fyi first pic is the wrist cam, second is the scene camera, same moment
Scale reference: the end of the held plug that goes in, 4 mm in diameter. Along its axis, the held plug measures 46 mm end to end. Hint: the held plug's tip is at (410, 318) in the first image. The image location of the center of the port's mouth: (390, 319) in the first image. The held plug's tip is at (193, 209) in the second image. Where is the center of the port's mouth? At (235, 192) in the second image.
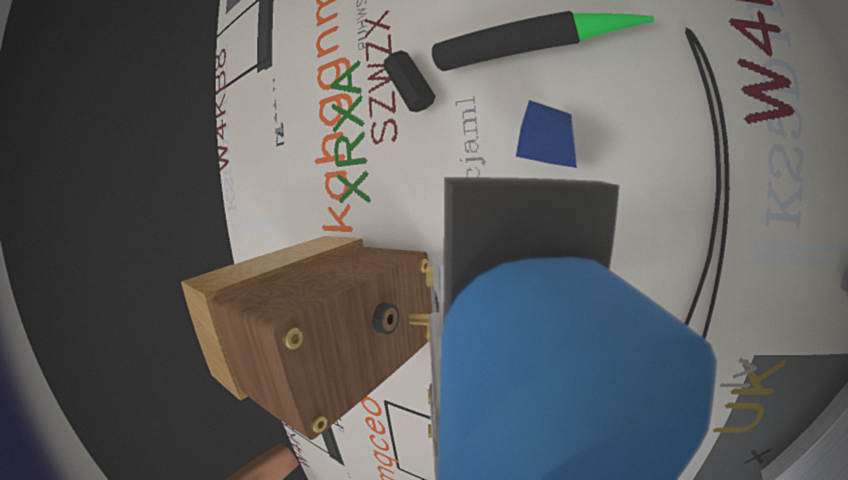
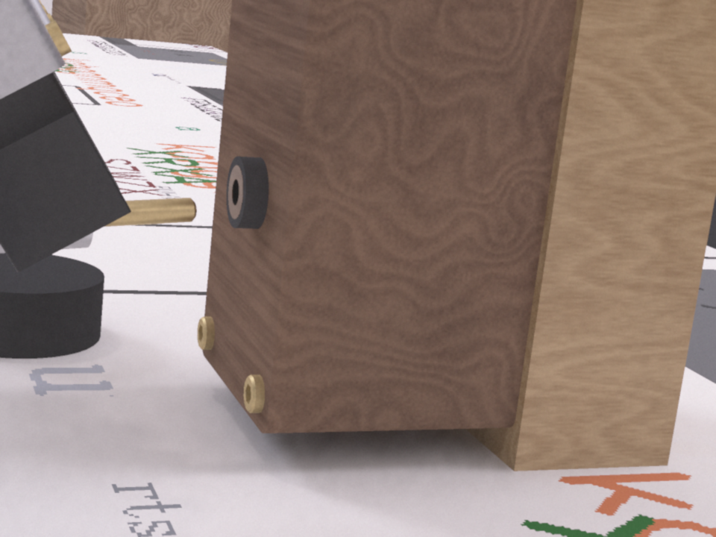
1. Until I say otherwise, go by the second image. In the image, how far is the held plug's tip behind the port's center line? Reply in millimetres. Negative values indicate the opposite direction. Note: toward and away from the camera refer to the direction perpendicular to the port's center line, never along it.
+0.4
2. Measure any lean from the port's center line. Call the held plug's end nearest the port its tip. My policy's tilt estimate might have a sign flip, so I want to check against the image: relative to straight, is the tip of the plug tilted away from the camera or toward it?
The tip is tilted away from the camera.
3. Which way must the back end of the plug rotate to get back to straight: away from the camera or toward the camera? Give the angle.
Away from the camera, 6°
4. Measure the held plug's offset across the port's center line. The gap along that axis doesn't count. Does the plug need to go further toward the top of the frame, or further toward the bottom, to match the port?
Further toward the top
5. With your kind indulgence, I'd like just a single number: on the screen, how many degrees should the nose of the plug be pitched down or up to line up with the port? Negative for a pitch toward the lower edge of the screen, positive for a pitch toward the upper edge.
-5°
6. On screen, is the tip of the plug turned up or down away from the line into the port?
up
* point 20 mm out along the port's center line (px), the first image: (437, 329)
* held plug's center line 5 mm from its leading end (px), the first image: (421, 319)
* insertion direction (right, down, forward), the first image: [-0.85, -0.05, 0.52]
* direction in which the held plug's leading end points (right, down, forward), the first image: [-0.87, 0.09, 0.49]
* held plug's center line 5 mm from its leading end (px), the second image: (164, 211)
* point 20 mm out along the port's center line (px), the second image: (113, 186)
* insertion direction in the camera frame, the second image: [0.93, 0.02, 0.36]
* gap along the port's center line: 6.8 mm
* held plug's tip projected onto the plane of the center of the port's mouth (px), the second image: (234, 211)
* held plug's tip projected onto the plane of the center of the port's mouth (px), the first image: (395, 315)
